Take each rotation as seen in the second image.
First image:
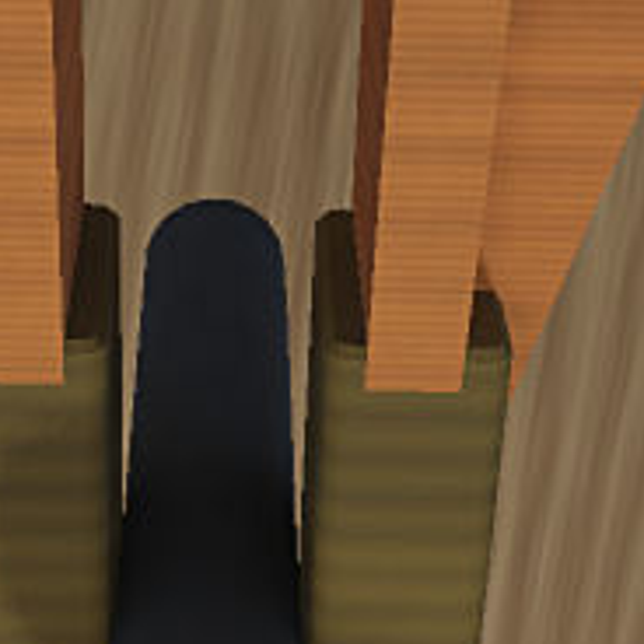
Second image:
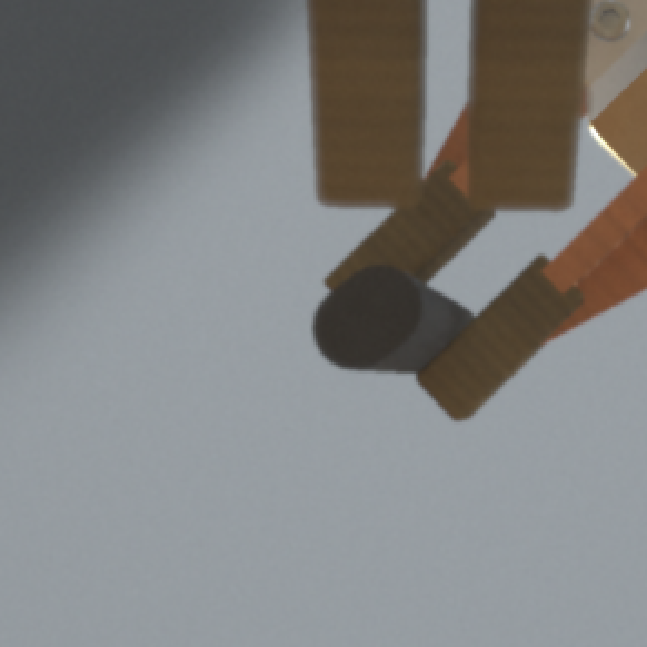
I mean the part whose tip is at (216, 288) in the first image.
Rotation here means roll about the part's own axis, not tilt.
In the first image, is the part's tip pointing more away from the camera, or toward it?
away
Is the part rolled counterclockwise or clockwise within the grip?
clockwise
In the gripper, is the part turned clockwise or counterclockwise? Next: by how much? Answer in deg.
6.2° clockwise
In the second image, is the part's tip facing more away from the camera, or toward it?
toward
